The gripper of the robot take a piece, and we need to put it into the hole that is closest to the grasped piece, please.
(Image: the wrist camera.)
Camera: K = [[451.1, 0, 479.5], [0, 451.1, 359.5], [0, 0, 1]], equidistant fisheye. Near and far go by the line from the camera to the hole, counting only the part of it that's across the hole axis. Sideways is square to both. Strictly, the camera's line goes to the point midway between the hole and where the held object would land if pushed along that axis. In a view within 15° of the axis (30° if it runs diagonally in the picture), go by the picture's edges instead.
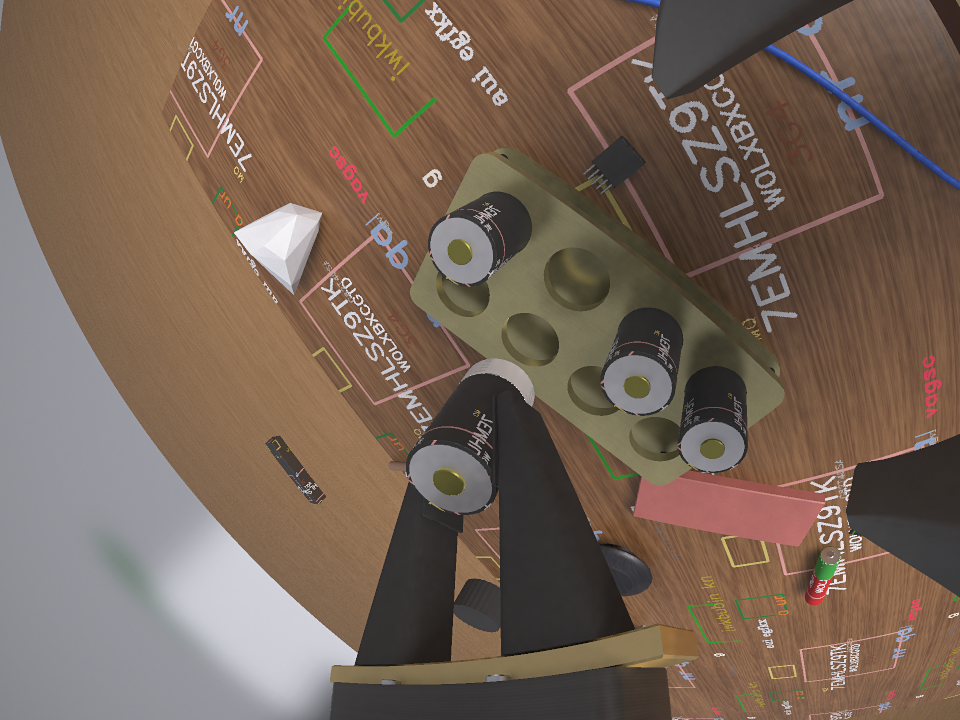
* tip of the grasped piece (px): (498, 391)
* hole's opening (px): (529, 340)
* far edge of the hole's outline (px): (516, 359)
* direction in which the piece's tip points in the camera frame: [0.29, -0.42, 0.86]
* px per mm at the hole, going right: 2.3

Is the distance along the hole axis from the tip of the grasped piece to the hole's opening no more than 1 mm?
no
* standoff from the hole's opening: 42 mm
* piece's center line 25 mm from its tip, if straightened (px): (466, 436)
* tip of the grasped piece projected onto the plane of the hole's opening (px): (538, 335)

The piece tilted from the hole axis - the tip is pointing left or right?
left

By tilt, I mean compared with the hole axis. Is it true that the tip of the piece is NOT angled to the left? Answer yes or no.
no

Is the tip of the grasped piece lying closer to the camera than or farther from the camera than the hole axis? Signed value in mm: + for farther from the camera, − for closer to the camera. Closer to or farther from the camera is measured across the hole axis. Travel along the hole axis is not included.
-5

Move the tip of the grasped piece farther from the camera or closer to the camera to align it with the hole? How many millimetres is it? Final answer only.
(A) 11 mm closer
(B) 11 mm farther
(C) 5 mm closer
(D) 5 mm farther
D

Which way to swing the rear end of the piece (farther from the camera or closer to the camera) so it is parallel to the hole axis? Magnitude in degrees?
11.5° farther

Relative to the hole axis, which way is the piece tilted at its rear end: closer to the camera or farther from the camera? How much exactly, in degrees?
11.5° closer
